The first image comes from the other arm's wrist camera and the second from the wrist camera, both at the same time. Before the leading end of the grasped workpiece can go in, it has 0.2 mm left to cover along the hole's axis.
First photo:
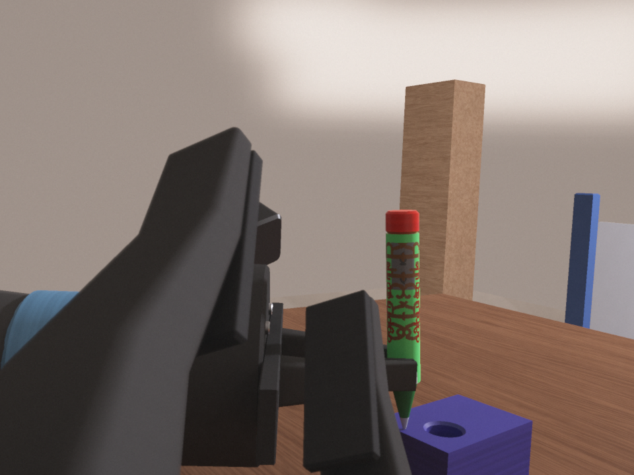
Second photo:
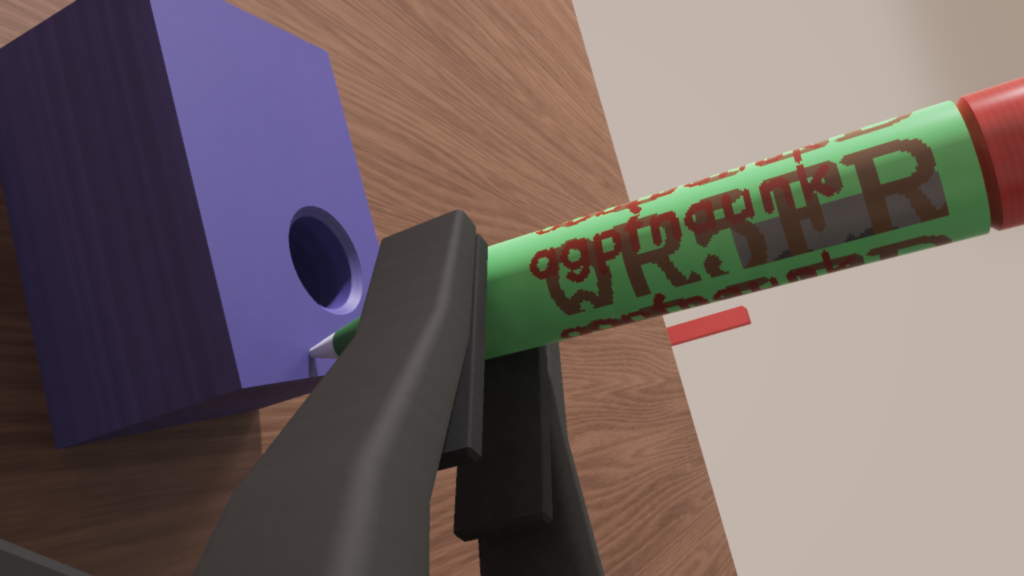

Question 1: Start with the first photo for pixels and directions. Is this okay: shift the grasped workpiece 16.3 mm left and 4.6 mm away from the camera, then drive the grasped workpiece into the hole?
No. That move goes the wrong way. Tilt the grasped workpiece's back end 3° right, pivoting on its leading end. Move the grasped workpiece 16.3 mm right and 4.6 mm away from the camera. Then guide it straight in.
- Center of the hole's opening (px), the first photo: (444, 429)
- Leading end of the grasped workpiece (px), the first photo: (404, 428)
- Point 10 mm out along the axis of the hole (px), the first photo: (445, 405)
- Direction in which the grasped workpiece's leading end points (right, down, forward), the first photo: [0.02, 0.99, 0.10]
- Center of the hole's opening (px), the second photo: (327, 260)
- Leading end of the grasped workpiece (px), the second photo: (312, 353)
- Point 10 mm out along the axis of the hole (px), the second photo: (382, 238)
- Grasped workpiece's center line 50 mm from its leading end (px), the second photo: (660, 254)
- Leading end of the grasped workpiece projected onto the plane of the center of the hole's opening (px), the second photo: (311, 353)
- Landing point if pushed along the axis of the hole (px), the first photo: (404, 429)
